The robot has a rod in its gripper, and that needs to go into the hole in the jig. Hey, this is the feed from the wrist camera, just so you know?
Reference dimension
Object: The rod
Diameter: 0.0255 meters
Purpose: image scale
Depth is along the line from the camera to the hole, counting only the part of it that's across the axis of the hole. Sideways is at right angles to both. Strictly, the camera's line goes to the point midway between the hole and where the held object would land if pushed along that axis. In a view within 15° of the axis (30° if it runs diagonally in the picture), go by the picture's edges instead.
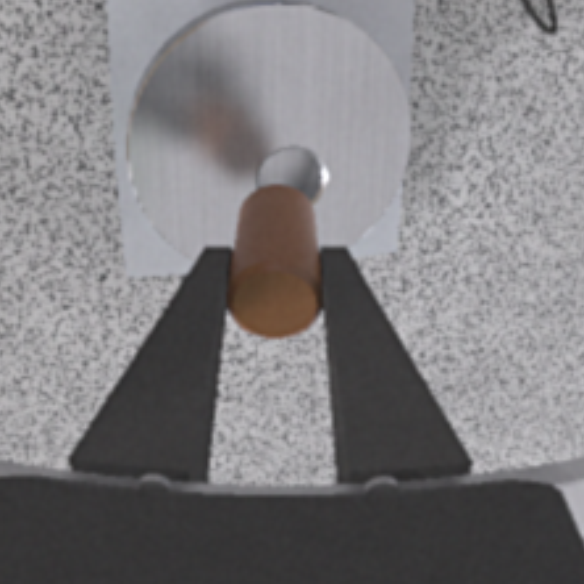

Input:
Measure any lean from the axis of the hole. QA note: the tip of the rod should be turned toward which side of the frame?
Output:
Left

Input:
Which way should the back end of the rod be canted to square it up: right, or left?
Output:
It should be canted right.

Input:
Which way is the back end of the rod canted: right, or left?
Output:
It's canted left.

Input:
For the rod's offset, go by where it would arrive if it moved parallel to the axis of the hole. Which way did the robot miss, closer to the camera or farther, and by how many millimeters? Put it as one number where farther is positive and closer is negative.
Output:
-6.2 mm

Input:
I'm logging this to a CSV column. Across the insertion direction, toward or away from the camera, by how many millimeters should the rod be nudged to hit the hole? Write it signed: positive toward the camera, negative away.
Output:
-6.2

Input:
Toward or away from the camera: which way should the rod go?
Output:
Away from the camera

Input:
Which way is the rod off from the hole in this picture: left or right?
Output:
left
